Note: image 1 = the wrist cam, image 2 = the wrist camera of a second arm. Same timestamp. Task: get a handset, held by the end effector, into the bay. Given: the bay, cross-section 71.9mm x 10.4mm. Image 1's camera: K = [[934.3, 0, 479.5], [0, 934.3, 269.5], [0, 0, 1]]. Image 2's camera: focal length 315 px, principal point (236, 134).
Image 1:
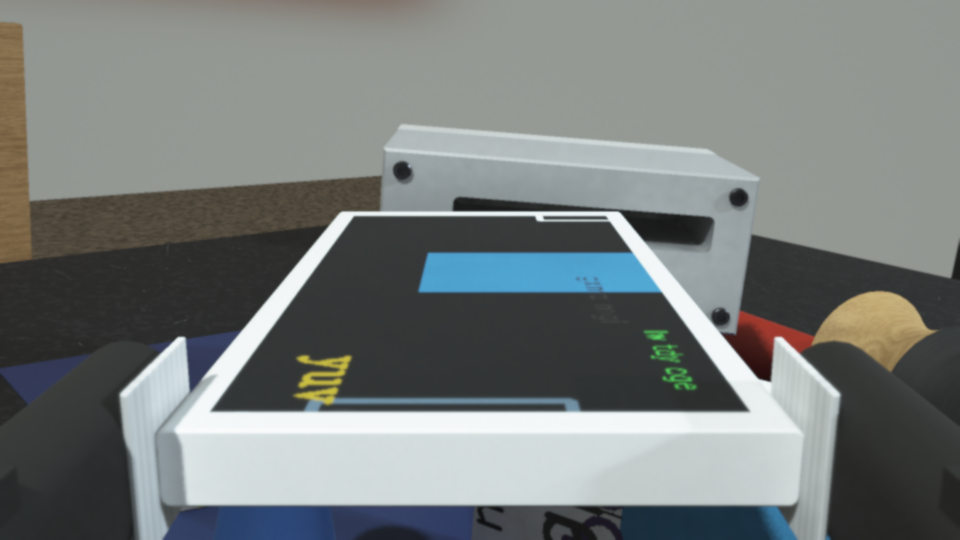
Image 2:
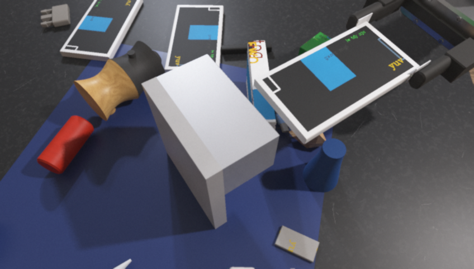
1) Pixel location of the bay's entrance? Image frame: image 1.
(582, 225)
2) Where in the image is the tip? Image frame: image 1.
(480, 229)
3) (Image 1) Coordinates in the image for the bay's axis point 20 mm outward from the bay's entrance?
(591, 241)
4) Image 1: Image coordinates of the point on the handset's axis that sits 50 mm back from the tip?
(480, 278)
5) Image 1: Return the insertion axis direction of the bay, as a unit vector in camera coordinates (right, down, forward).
[0.00, -0.25, 0.97]
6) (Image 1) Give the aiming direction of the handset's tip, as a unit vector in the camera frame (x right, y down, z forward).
[0.00, -0.23, 0.97]
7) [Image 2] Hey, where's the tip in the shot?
(278, 110)
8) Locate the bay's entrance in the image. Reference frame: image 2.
(237, 100)
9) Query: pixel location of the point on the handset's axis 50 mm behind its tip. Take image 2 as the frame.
(323, 84)
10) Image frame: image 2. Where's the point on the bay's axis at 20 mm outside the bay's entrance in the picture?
(256, 90)
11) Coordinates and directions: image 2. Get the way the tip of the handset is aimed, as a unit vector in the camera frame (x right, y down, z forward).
[-0.83, 0.47, -0.29]
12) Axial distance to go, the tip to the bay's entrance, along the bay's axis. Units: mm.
22 mm
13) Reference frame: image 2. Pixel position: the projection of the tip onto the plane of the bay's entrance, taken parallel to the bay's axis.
(257, 122)
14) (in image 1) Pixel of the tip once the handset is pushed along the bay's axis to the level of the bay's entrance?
(479, 213)
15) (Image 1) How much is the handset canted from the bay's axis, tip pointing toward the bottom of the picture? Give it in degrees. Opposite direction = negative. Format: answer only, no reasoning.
1
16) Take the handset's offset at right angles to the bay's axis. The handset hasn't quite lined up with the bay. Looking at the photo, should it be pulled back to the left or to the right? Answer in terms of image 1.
It should be pulled back to the right.
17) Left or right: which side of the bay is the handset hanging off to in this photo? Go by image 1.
left
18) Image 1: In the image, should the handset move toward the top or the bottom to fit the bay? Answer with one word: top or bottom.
bottom
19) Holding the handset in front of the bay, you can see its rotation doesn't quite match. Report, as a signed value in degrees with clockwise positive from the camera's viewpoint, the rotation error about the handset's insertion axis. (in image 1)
-5 degrees
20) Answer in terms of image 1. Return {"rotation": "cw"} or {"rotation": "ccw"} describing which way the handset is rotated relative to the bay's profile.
{"rotation": "ccw"}
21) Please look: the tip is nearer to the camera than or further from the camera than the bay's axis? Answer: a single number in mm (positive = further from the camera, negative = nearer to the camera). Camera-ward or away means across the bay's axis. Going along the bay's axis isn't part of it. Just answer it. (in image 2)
-16
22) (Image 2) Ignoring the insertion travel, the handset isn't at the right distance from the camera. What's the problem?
It's too close to the camera.
